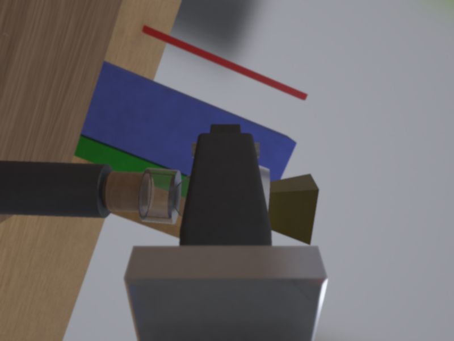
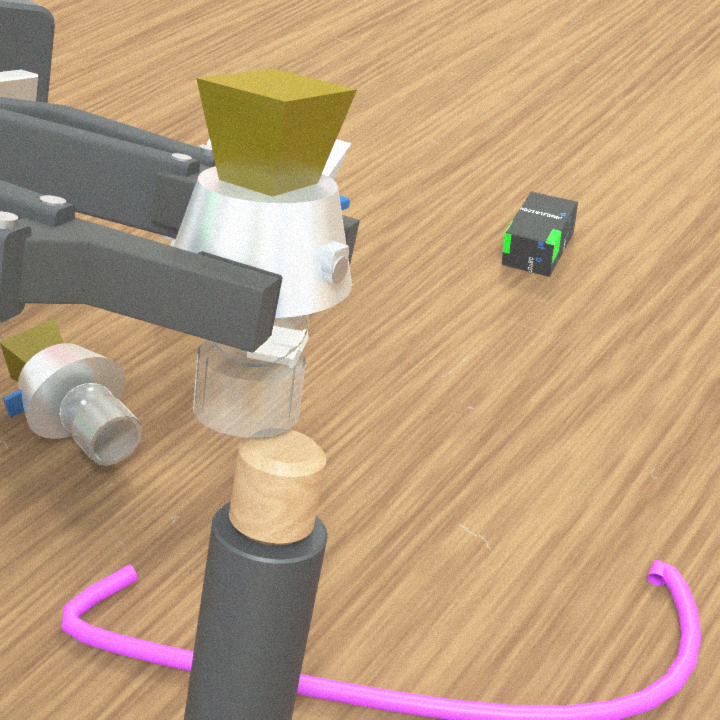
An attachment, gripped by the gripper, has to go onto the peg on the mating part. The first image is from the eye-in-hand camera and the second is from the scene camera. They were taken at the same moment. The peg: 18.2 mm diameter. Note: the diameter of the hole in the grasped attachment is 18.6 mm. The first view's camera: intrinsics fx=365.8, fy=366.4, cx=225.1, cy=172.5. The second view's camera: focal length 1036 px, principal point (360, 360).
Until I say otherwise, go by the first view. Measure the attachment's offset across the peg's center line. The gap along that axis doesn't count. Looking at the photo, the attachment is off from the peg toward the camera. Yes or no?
Yes

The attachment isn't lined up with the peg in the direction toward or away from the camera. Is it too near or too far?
Too near

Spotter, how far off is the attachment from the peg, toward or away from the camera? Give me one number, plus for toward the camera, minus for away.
+14 mm

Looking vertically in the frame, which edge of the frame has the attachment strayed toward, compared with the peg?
The bottom edge

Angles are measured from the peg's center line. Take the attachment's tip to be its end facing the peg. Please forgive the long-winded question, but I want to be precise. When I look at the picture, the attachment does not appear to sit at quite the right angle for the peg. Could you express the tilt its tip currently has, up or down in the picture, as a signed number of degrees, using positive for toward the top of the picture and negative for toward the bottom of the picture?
+3°
